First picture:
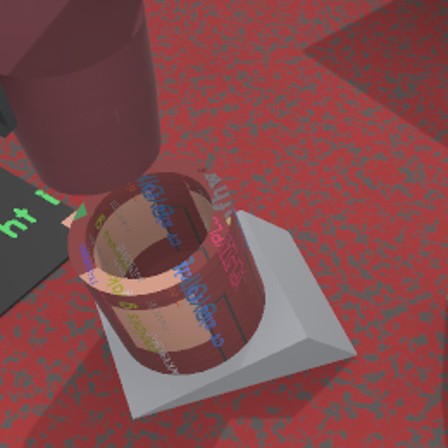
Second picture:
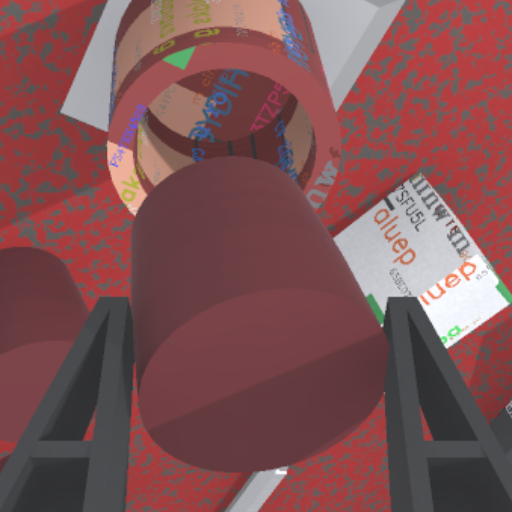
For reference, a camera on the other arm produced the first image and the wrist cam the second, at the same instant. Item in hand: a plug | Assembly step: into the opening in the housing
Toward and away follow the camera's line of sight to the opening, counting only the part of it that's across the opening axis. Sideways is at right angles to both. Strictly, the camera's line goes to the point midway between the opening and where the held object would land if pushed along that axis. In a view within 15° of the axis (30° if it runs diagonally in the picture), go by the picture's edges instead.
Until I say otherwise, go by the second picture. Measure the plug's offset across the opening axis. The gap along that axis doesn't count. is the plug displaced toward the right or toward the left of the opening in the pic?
toward the left

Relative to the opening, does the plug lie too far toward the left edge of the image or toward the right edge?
It lies too far toward the left edge.

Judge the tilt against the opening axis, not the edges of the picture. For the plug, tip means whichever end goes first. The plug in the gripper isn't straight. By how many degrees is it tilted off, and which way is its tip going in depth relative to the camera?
3°, tip toward the camera

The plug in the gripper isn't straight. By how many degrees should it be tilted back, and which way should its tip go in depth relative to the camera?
3°, tip away from the camera

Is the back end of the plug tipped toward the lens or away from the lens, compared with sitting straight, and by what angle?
Away from the lens, 3°

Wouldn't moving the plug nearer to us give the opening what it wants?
No

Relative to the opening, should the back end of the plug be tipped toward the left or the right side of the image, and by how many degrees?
Toward the left side, 7 degrees

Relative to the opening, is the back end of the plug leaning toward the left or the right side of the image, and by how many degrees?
Toward the right side, 7 degrees

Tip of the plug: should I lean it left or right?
Right.
